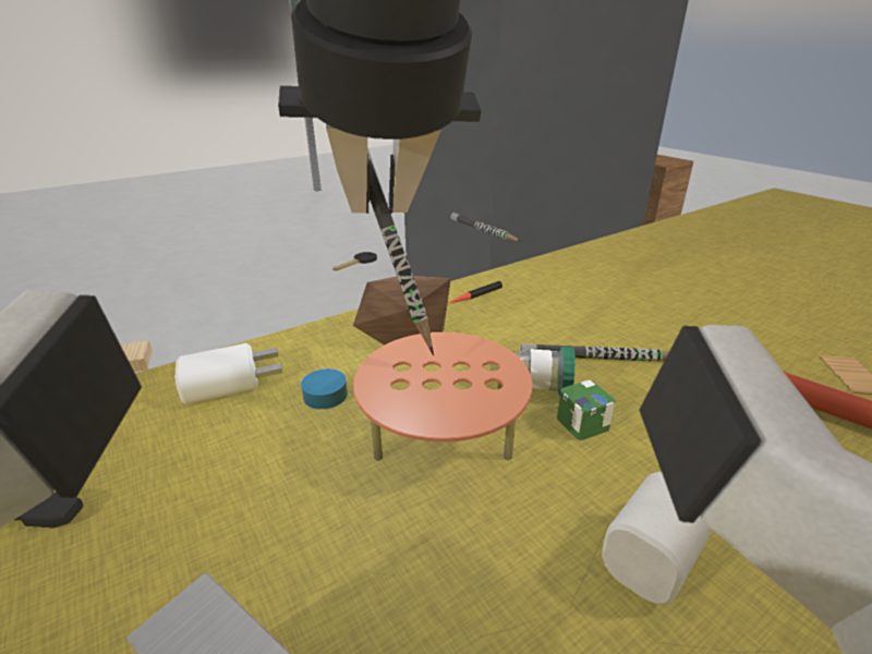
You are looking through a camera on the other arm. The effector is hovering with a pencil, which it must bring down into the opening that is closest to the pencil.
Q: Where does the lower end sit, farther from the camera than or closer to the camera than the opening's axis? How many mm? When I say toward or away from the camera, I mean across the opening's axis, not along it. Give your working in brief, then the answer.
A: Lower end at (433, 355), opening at (431, 366)
Gap along the axis ≈ 10.5 mm
Pushed straight in, it lands at (433, 370)
Its miss has a component of 4.9 px closer to the camera
Scale that way ≈ 0.99 px/mm
Offset = 4.9 / 0.99 = 4.9 mm
Answer: 4.9 mm closer

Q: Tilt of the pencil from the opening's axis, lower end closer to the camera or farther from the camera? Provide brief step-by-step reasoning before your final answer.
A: If it were straight, the pencil would be seen about 57° from end-on
It's seen about 79° from end-on
Its upper end leans 79 - 57 = 22° farther from the camera, so its lower end points closer to the camera
Answer: closer

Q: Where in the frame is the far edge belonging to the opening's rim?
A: (431, 361)

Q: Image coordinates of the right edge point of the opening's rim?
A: (440, 365)

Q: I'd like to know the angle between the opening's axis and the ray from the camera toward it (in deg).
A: 56

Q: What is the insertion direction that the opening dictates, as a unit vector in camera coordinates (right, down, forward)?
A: [0.01, 0.87, 0.50]
